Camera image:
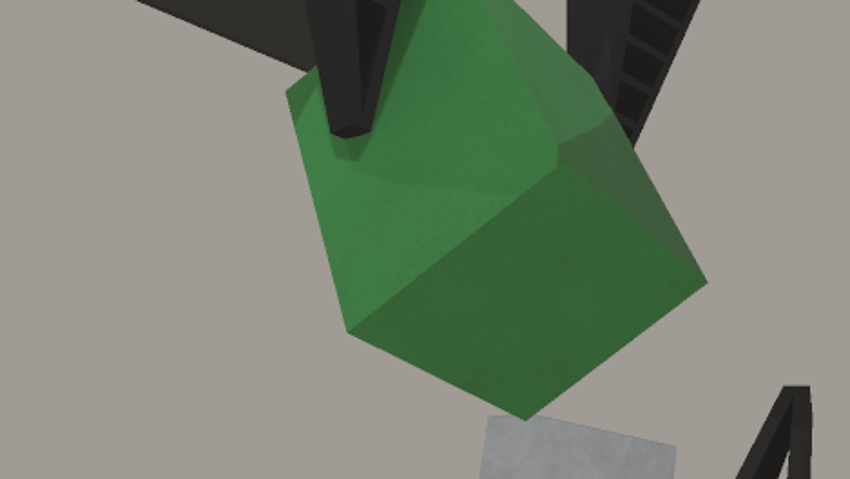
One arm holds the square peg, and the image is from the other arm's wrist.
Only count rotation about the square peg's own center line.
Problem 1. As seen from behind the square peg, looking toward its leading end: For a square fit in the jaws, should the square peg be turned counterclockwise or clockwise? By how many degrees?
clockwise, 14.8°
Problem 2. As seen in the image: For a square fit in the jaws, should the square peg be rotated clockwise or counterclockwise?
counterclockwise
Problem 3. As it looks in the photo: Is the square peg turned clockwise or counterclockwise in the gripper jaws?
clockwise
